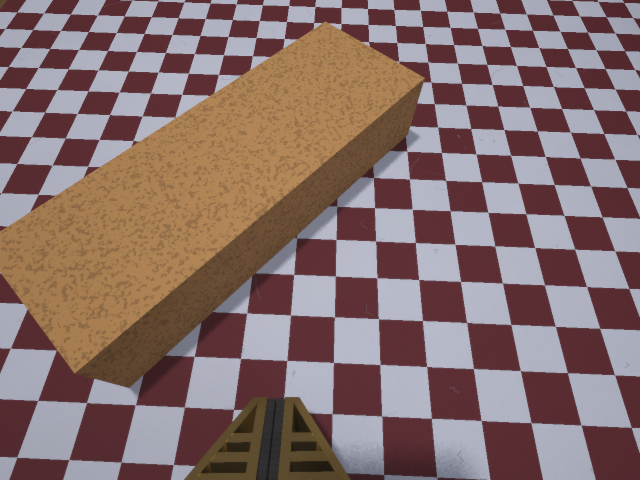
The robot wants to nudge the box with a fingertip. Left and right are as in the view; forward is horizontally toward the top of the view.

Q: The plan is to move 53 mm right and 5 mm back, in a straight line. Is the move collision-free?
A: Yes

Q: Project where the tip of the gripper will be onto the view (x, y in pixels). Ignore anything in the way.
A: [480, 437]

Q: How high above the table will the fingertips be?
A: 15 mm

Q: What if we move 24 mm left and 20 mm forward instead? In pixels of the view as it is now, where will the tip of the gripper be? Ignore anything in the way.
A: [198, 342]

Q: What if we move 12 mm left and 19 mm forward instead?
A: [238, 345]

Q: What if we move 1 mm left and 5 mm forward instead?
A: [274, 395]

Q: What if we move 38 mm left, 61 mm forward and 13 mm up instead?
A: [161, 196]

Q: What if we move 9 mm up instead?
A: [274, 415]
